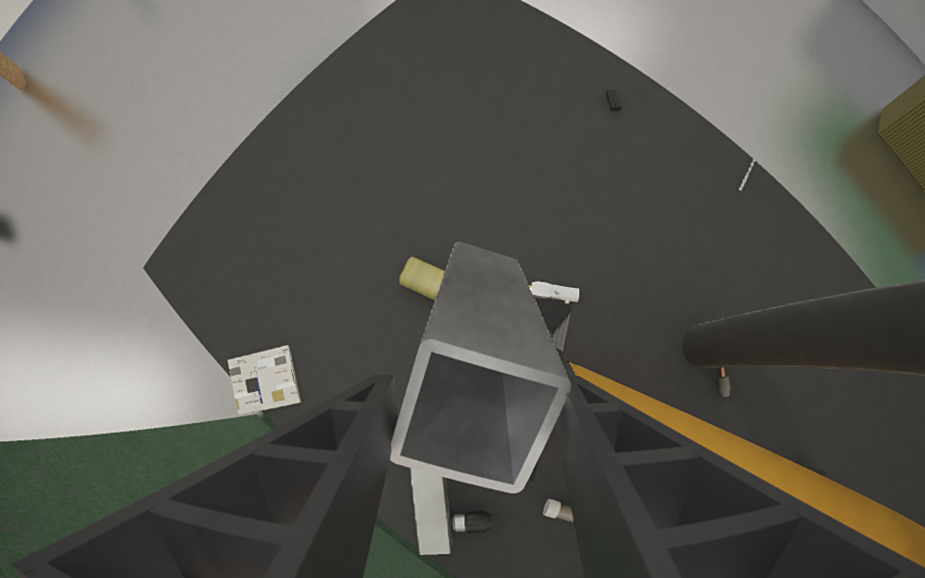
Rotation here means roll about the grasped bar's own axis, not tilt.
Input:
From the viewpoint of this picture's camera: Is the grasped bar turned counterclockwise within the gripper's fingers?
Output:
no
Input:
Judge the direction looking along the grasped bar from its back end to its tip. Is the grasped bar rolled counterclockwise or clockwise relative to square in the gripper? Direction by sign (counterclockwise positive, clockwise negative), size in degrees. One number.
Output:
-17.4
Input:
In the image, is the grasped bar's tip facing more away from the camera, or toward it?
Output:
away
